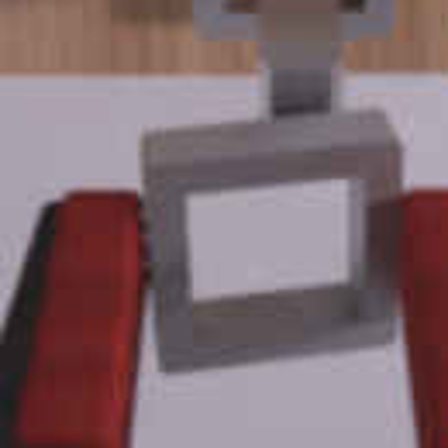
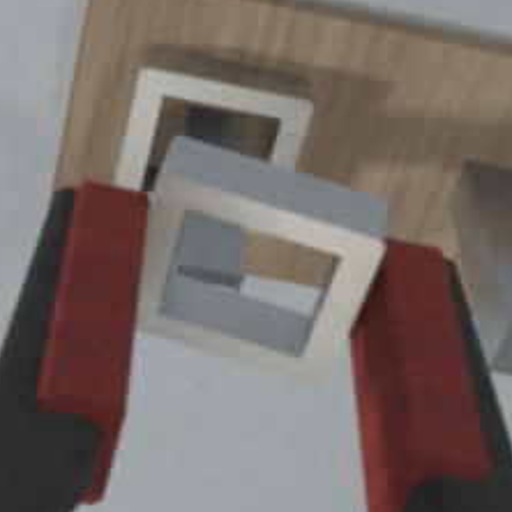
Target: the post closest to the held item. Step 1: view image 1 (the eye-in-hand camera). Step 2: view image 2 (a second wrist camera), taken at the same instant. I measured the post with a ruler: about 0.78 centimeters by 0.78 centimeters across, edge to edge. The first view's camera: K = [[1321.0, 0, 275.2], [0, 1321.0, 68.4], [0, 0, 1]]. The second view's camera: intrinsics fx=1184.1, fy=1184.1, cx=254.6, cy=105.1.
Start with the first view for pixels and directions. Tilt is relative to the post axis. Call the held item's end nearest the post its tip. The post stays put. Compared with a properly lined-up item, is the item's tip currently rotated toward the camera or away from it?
The tip is rotated 6° away from the camera.
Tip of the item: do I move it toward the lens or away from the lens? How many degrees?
Toward the lens, 6°
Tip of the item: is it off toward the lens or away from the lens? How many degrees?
Away from the lens, 6°
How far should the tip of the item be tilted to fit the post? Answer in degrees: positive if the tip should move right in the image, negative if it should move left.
+10°
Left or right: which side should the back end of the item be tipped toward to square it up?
Left
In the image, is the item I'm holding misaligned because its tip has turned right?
No
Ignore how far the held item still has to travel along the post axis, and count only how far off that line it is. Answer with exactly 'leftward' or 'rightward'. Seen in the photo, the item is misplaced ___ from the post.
leftward
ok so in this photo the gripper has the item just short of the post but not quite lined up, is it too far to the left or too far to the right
too far to the left
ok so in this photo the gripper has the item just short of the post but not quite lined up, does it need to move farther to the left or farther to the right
farther to the right
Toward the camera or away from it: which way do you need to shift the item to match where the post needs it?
Toward
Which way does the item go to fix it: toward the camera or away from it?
Toward the camera, 12.3 mm.
